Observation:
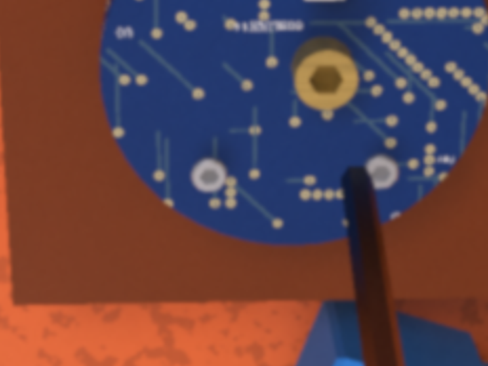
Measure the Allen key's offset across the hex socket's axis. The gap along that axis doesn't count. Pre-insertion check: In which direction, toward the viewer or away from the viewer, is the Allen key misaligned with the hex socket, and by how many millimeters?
Away from the viewer, 0.7 mm
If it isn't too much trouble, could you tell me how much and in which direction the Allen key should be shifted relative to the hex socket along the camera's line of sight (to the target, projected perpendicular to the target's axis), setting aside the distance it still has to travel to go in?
0.7 mm toward the camera
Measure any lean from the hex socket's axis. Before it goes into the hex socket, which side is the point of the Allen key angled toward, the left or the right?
It's angled toward the right.
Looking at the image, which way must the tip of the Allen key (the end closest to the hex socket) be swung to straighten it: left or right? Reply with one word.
left
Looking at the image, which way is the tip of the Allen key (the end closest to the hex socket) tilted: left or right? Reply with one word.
right
